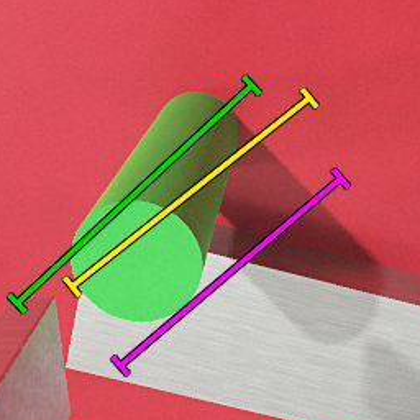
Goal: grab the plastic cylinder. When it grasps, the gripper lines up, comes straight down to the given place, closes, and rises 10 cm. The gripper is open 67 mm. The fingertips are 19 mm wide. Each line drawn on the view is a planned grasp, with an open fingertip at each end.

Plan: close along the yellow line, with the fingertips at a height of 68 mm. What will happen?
It's held firmly, and lifts cleanly.
